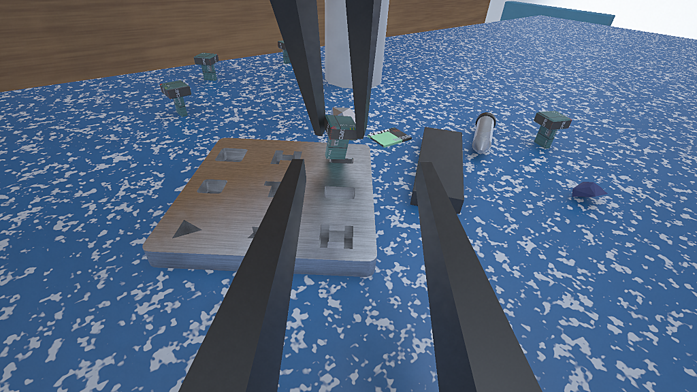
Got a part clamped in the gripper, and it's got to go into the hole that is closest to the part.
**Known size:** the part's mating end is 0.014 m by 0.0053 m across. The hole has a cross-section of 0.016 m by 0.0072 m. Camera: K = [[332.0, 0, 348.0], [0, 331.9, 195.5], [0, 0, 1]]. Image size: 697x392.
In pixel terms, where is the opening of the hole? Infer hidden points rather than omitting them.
[341, 160]

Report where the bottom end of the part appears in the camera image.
[334, 157]

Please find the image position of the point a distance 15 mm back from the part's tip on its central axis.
[338, 138]

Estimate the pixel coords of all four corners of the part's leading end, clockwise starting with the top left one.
[324, 155], [343, 155], [345, 159], [326, 158]

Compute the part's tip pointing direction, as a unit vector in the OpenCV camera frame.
[-0.20, 0.78, 0.59]

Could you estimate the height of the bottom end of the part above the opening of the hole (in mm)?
1.3

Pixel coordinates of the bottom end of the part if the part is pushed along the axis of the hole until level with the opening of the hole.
[334, 158]

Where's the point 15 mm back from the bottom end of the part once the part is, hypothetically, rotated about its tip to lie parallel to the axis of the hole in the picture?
[335, 138]

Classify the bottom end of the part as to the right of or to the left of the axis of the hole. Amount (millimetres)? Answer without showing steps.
5.0 mm left

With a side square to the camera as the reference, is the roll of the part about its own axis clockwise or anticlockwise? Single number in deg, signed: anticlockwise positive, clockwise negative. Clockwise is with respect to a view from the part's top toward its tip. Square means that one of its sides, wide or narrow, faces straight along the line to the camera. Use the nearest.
20

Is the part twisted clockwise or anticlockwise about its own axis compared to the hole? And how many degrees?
17 deg anticlockwise

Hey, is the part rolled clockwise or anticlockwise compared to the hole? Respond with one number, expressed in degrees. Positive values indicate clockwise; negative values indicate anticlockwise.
-17

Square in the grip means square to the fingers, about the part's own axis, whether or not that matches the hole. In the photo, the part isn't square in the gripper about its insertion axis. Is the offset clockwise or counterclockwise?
Counterclockwise

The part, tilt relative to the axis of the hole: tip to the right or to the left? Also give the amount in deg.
9 deg left

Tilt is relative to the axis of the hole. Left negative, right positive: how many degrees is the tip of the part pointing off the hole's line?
-9°
